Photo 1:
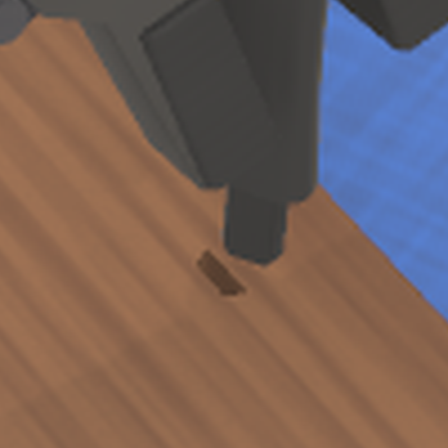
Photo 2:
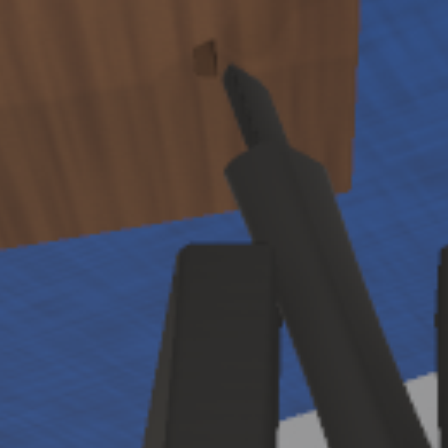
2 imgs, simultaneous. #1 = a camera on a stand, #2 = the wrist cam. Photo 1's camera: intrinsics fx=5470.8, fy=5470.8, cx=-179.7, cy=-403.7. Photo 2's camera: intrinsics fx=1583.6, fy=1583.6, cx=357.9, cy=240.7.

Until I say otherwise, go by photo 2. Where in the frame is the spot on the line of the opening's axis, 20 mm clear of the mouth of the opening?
[239, 240]
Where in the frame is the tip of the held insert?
[240, 76]
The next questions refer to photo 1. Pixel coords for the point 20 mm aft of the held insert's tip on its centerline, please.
[263, 107]
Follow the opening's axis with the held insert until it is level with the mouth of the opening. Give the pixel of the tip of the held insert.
[249, 267]
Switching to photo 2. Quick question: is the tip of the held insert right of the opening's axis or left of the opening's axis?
Right
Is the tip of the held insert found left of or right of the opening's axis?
Right
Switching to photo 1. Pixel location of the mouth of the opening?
[218, 275]
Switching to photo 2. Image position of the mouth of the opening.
[205, 60]
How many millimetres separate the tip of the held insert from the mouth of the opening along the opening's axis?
1.9 mm
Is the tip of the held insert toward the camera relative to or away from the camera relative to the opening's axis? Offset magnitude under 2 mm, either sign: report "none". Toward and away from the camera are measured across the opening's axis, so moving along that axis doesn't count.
none
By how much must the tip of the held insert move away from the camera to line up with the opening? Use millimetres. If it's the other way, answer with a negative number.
-1.2
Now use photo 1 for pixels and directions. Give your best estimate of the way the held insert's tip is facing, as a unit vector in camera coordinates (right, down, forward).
[-0.02, 0.80, 0.60]
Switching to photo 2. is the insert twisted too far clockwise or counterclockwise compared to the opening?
counterclockwise
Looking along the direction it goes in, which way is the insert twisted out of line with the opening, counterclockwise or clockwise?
It's twisted 32° counterclockwise out of line.
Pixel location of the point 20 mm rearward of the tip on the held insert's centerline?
[304, 247]
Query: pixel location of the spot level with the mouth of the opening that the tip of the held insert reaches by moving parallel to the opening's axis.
[237, 61]
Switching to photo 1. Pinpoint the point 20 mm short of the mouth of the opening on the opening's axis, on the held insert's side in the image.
[213, 142]
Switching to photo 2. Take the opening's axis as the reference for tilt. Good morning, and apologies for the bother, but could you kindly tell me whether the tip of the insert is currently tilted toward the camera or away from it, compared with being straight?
Away
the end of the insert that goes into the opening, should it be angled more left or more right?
right
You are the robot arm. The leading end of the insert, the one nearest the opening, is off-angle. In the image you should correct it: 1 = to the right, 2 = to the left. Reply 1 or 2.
1
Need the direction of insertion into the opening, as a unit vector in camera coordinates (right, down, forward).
[-0.20, -0.88, 0.43]
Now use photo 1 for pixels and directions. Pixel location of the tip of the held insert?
[249, 255]
